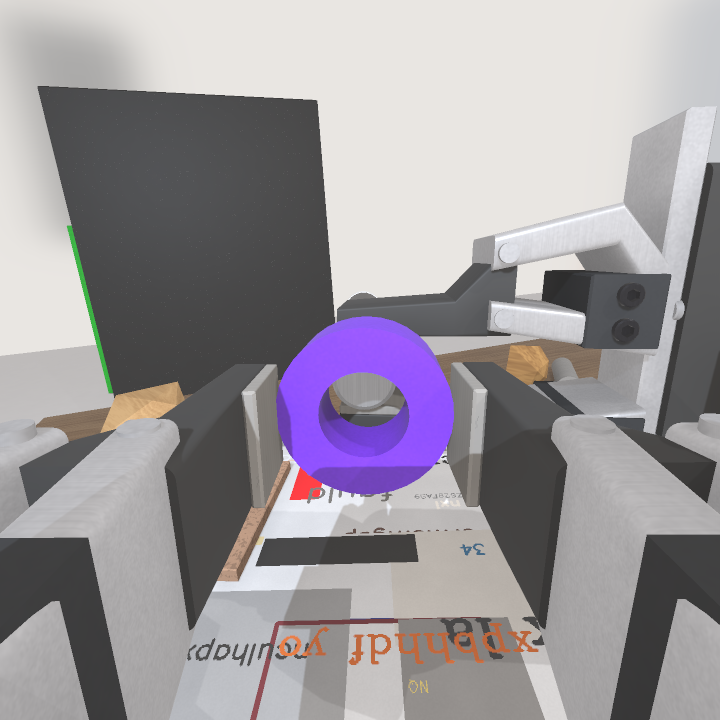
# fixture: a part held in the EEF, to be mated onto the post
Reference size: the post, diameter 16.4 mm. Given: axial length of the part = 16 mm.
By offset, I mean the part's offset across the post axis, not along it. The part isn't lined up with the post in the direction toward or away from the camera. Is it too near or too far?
Too far
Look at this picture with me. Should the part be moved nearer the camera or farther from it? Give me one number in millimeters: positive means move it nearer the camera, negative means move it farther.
+2 mm
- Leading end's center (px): (367, 391)
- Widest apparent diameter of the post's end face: 55 px
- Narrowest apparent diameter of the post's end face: 52 px
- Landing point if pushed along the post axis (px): (367, 389)
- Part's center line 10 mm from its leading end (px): (364, 406)
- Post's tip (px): (364, 380)
